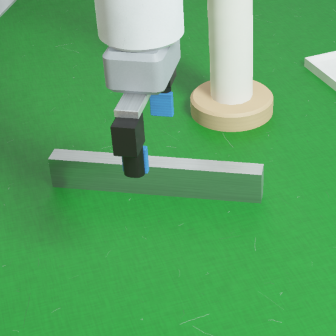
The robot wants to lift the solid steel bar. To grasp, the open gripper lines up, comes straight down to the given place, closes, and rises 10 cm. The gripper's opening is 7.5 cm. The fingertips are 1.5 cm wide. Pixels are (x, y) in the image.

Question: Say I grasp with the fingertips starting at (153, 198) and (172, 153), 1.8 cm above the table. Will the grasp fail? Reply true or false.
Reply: false
